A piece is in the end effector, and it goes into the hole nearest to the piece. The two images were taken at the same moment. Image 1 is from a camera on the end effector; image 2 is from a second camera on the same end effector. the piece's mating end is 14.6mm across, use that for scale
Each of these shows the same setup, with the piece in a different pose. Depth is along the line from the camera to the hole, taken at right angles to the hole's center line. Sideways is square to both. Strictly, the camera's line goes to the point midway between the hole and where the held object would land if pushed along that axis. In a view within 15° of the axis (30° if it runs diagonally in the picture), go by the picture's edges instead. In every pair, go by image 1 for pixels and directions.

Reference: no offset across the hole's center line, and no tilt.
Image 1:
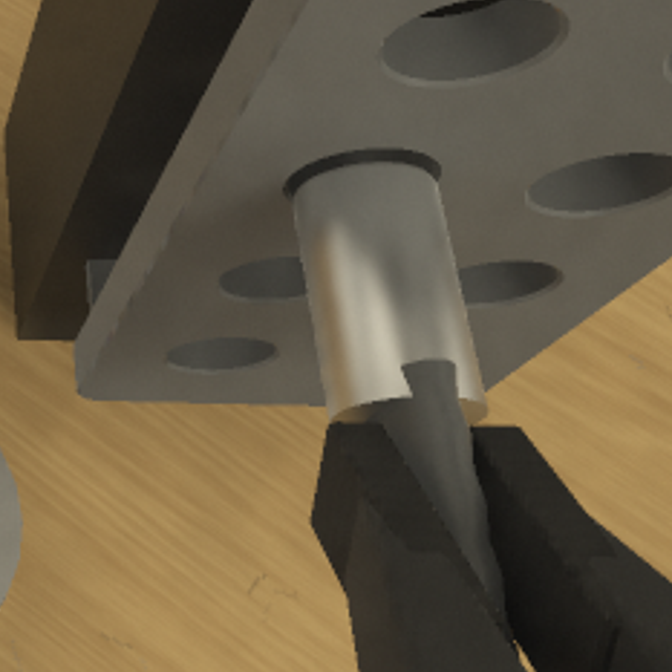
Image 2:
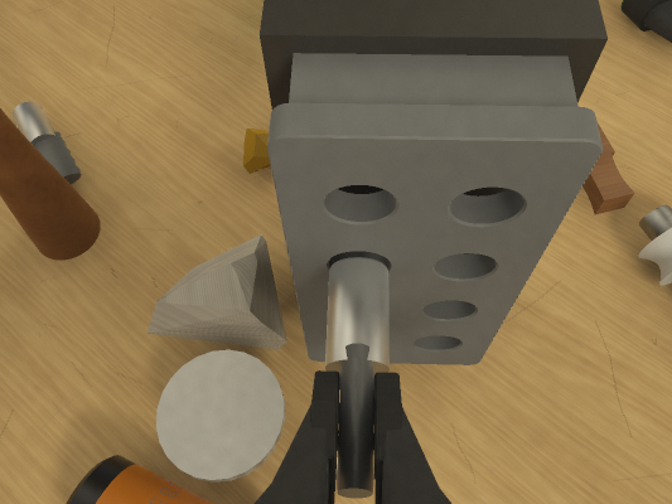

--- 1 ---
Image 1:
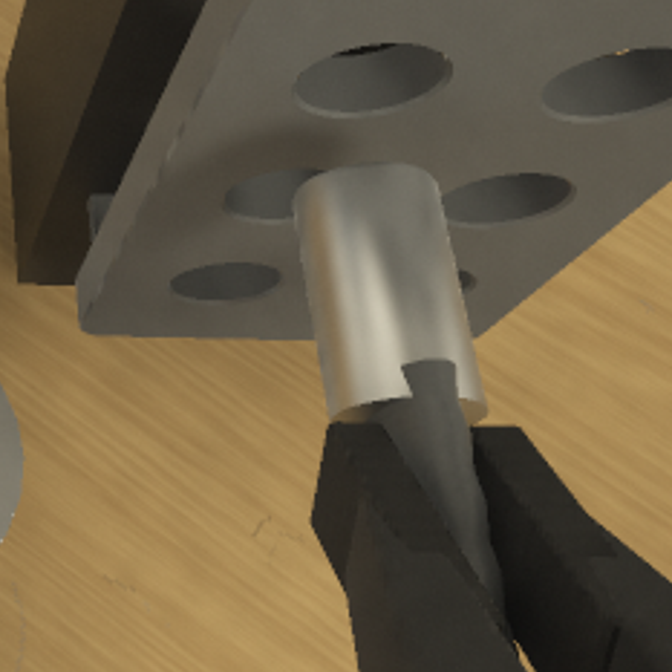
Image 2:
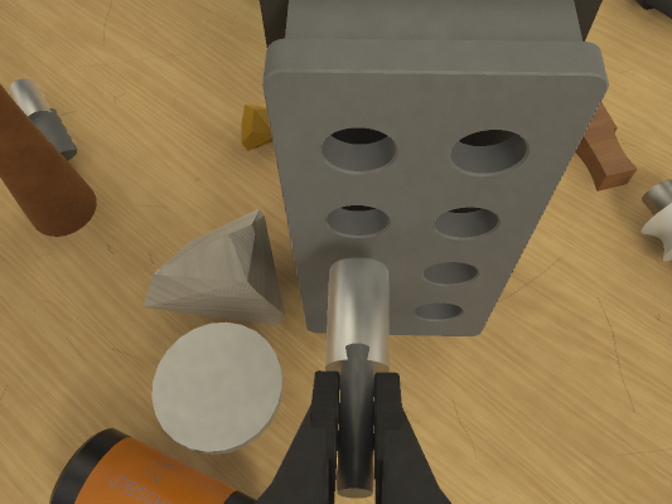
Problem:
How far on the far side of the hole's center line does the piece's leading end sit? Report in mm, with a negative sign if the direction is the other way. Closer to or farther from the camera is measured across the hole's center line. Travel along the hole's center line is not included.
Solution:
+7.8
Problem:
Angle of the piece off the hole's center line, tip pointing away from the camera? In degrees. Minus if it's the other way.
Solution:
0
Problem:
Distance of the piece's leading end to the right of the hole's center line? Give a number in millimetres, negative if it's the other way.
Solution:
-2.9
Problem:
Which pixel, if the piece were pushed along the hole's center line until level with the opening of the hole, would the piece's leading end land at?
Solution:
x=348, y=119
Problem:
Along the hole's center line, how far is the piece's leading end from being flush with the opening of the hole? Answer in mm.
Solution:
8.7 mm

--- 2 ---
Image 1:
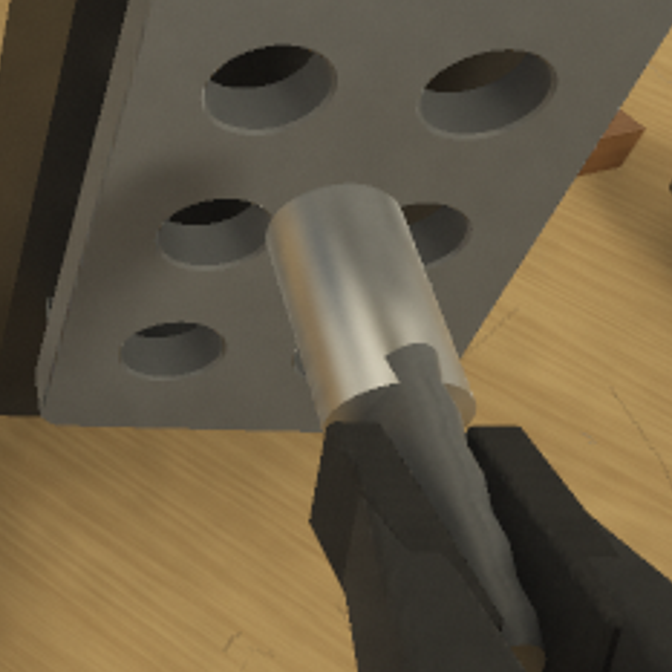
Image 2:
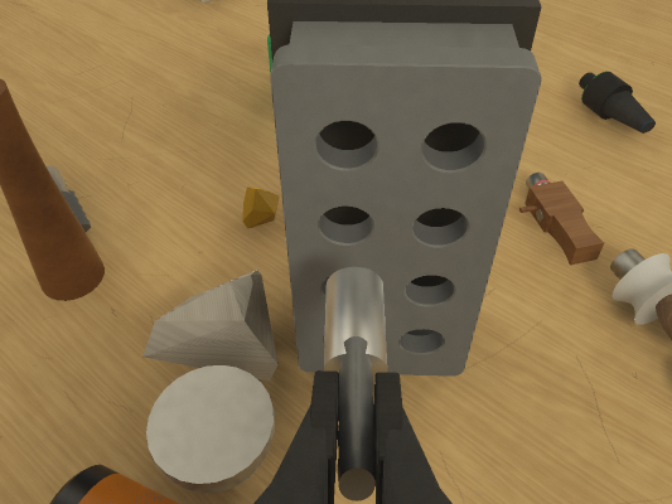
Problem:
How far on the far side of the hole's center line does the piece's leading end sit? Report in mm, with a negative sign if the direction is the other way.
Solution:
+1.2
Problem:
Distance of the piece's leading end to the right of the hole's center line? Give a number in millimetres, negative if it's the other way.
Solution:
+2.4
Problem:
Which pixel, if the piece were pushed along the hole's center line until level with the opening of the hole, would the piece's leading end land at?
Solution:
x=291, y=92
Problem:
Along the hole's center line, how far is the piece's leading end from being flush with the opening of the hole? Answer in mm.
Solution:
20.1 mm

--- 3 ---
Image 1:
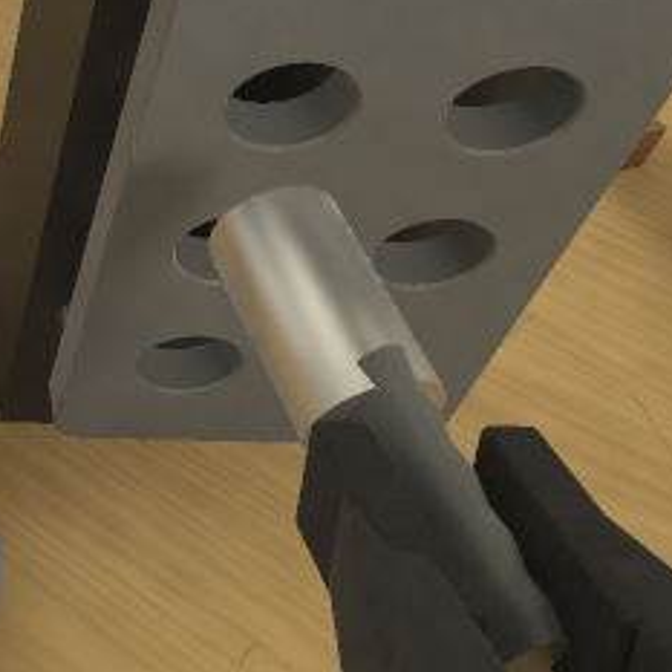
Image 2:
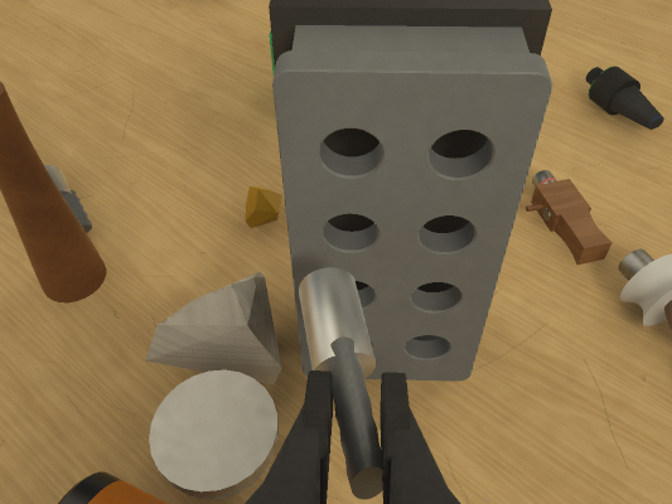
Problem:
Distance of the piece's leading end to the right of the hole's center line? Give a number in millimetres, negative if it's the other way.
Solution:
-5.7
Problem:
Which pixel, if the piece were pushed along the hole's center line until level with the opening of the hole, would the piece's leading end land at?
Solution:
x=239, y=112
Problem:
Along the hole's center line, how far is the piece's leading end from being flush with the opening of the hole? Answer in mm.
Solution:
16.8 mm

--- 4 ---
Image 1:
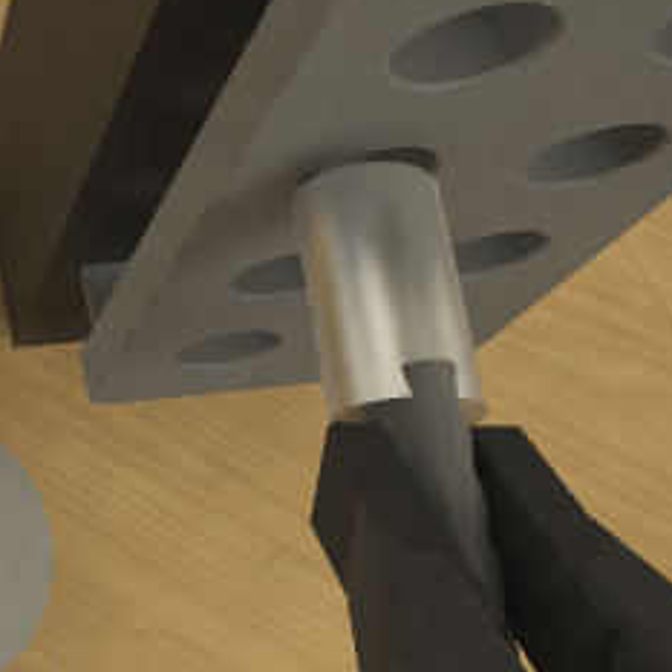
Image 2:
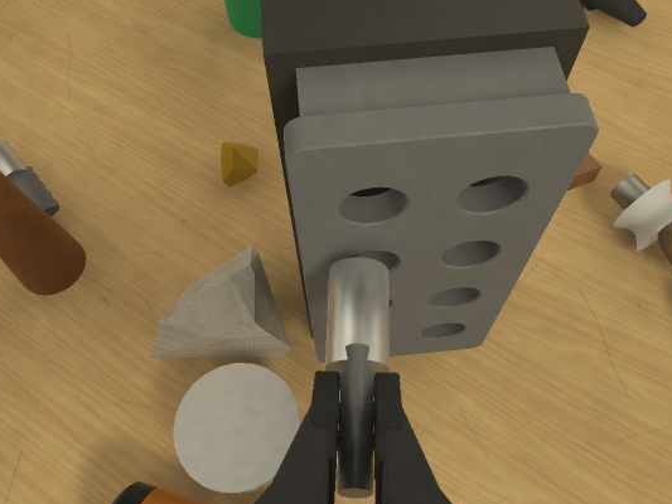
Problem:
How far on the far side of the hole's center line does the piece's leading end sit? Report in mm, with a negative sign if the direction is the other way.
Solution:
-5.8
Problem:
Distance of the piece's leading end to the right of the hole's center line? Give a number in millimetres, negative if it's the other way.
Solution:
-0.7
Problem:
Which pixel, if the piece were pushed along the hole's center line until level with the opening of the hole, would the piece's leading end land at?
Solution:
x=353, y=163
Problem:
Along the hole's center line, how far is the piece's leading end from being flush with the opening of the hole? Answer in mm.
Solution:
3.3 mm
